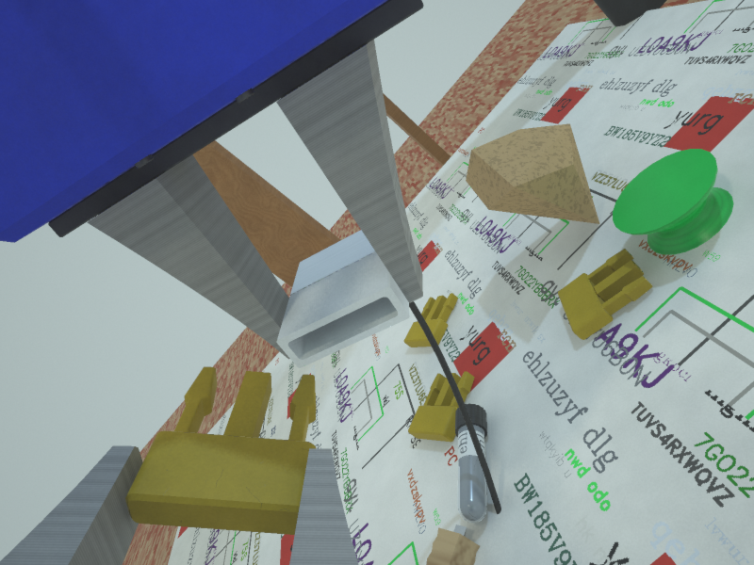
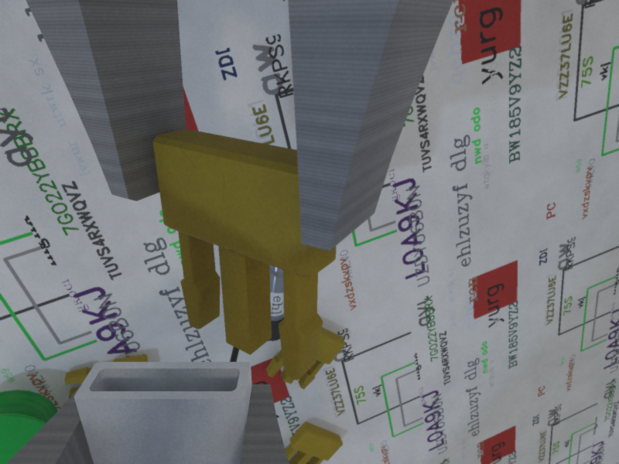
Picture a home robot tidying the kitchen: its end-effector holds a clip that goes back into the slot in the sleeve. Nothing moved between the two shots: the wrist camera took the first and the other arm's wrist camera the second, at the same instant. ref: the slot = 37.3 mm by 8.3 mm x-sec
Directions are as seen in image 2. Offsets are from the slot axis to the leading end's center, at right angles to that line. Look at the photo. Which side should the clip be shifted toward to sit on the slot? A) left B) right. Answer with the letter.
A
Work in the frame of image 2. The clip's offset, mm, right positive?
20 mm
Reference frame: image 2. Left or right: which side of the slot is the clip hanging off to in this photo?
right
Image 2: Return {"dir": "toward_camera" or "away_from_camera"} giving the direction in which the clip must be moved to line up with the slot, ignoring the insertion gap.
{"dir": "away_from_camera"}
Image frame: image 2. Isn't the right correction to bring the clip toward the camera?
No
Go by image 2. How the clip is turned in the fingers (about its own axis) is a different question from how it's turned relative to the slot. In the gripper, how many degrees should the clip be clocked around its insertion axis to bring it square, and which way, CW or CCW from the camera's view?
4° CCW
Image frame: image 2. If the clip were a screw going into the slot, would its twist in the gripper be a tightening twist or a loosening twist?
It would be a tightening twist of 4 degrees.
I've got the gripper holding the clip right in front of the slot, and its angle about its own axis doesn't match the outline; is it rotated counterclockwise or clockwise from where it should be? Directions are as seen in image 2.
It's rotated 35° clockwise from where it should be.
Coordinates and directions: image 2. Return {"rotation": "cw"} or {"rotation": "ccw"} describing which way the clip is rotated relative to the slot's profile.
{"rotation": "cw"}
